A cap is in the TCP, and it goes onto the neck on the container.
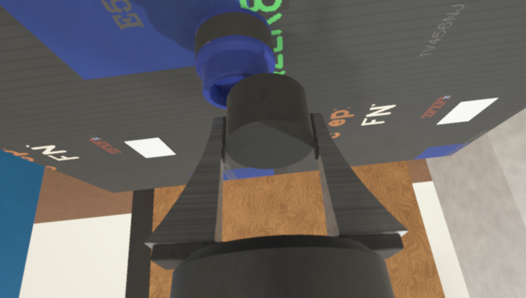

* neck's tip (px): (237, 93)
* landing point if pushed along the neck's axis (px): (264, 85)
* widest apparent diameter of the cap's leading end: 80 px
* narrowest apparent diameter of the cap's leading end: 54 px
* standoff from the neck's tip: 11.7 mm
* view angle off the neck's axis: 57.2 degrees
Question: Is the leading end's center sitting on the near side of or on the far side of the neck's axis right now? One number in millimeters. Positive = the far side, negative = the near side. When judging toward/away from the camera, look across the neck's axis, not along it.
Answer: -6.2
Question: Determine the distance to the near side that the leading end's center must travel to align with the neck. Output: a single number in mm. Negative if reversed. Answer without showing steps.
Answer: -6.2
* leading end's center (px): (266, 103)
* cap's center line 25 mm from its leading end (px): (269, 140)
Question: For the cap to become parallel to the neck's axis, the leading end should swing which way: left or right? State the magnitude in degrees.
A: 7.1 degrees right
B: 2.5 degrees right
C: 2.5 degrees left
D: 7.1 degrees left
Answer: C
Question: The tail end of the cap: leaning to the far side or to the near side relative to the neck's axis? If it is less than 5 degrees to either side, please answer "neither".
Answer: near side
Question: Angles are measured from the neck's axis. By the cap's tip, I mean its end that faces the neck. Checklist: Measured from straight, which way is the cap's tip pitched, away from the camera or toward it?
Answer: The tip is pitched 11.4° away from the camera.
